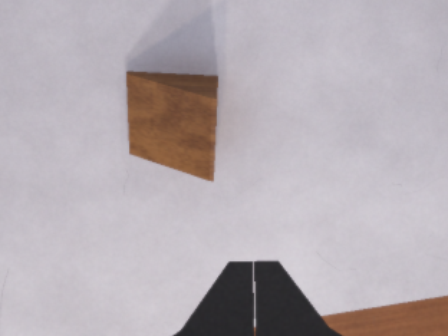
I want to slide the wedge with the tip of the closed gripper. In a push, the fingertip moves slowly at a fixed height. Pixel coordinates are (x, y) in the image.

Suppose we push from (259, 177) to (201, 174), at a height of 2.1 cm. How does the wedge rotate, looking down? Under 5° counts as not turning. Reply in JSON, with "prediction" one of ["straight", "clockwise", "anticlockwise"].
{"prediction": "clockwise"}
